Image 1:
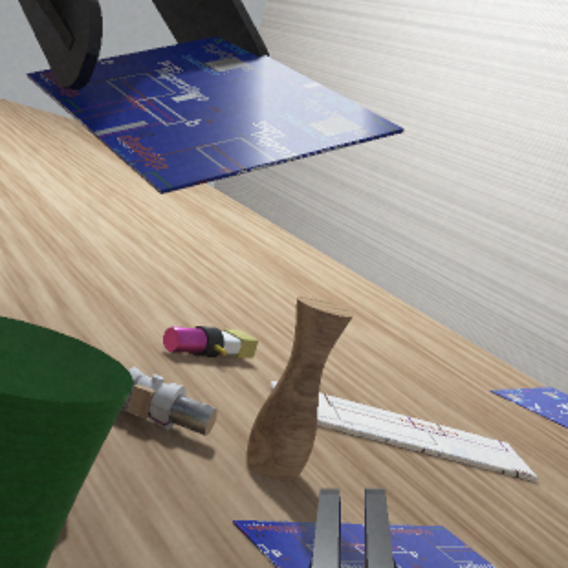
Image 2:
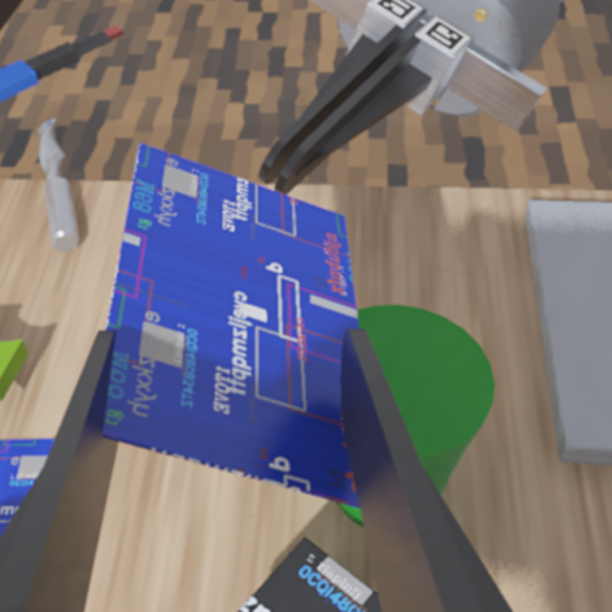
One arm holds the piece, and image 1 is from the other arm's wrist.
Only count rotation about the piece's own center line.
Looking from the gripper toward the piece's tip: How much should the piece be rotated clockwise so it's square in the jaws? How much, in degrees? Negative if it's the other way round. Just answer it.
-23

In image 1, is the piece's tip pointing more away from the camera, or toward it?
toward

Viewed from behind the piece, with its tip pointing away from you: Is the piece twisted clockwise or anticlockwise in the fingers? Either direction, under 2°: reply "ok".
clockwise

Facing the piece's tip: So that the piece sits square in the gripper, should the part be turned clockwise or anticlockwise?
clockwise

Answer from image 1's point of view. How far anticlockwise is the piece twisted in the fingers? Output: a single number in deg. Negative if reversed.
23
